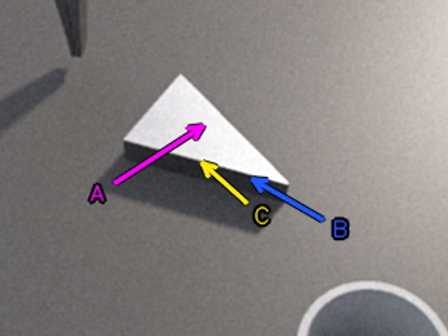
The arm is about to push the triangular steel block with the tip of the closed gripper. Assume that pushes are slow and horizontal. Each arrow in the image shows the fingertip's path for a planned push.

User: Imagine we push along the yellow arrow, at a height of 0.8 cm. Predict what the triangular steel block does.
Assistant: It slides, and turns counterclockwise by about 10° (seen from above).
